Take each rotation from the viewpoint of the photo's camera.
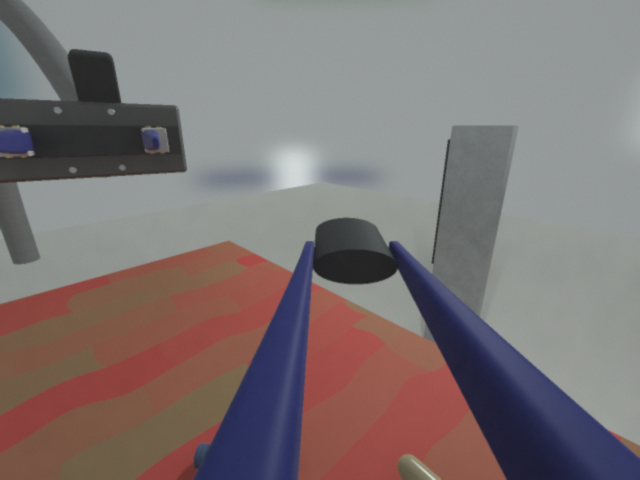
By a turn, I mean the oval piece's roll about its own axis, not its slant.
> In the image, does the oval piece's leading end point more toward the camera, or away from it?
away
